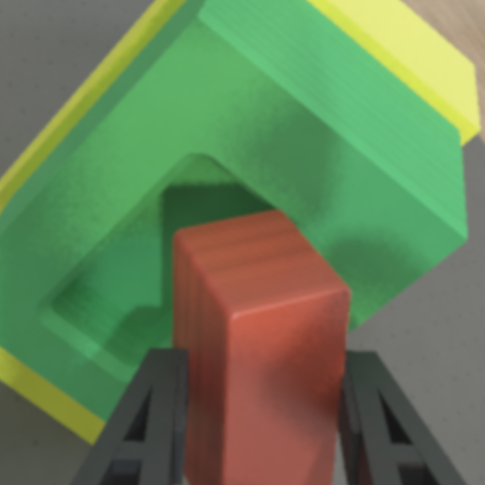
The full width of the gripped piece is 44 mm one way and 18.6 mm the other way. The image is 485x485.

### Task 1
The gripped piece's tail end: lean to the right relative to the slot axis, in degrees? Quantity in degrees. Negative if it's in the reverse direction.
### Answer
+31
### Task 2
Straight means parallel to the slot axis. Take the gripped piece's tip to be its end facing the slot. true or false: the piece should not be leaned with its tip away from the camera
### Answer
true
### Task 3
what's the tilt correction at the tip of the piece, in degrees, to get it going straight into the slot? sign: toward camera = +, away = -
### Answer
+12°
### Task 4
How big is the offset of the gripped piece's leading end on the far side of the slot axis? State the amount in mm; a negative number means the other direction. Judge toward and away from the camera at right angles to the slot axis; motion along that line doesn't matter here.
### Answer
+1.3
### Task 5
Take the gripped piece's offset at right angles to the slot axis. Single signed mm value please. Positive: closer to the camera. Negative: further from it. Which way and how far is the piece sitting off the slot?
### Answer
-1.3
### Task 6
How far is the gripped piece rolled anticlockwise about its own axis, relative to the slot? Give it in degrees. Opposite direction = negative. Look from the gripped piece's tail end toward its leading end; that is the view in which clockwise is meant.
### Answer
+37
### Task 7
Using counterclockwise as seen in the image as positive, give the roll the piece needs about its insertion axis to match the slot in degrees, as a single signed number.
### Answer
-37
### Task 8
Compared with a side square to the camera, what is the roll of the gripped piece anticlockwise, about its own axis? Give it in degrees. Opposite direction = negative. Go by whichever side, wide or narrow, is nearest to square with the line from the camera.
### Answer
-27
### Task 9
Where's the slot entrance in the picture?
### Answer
[161, 276]
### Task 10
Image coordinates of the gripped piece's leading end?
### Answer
[225, 333]
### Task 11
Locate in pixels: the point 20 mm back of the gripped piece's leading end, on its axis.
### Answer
[278, 416]
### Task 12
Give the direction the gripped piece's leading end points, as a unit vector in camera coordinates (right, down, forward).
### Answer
[-0.41, -0.38, 0.83]
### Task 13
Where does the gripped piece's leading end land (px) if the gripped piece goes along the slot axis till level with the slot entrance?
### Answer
[233, 305]
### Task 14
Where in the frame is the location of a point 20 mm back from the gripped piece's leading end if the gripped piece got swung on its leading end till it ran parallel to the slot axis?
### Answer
[200, 427]
